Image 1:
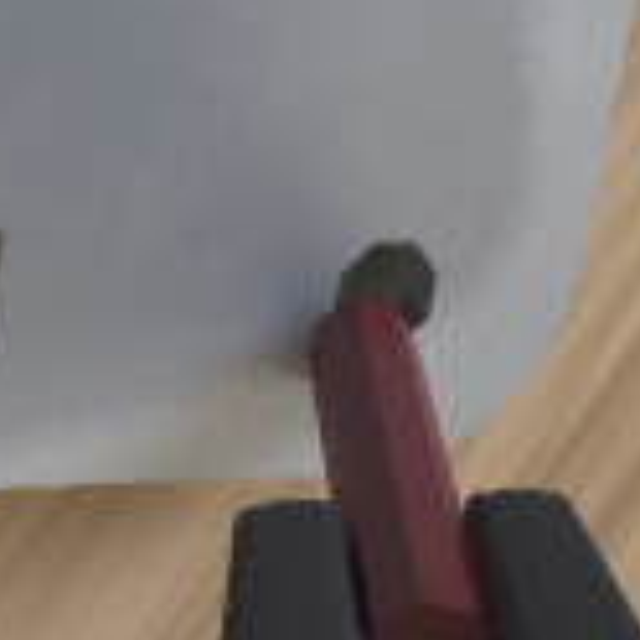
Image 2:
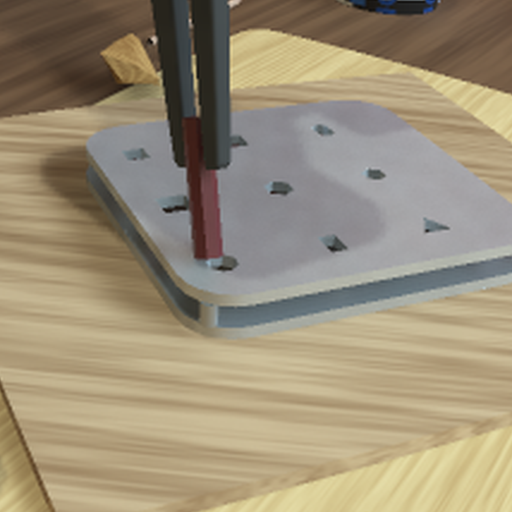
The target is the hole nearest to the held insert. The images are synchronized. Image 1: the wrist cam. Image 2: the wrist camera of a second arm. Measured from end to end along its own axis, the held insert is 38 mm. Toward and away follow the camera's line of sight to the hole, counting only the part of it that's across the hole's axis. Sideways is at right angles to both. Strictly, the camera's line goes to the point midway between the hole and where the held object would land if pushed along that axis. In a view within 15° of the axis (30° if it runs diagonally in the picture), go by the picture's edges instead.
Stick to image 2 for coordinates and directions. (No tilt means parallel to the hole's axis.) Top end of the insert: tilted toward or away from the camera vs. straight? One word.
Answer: away

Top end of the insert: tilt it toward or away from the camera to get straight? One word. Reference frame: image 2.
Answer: toward

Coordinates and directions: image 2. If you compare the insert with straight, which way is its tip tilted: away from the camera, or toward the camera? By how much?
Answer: Toward the camera, 20 degrees

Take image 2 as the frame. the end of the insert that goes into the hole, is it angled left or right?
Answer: right

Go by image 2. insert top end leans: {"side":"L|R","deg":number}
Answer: {"side":"L","deg":8}

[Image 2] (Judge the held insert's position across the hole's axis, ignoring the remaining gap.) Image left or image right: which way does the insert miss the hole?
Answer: Image left

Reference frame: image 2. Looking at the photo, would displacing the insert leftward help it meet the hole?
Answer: No

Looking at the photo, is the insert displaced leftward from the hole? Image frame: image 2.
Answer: Yes
